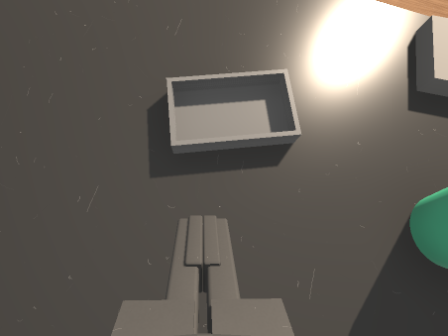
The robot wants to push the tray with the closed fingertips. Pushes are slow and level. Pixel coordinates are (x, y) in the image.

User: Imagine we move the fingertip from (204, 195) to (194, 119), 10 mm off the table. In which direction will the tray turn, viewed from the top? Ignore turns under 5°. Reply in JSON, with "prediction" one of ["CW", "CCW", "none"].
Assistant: {"prediction": "CW"}

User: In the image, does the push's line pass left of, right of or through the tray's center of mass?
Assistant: Left of it

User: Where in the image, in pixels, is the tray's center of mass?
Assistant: (230, 112)
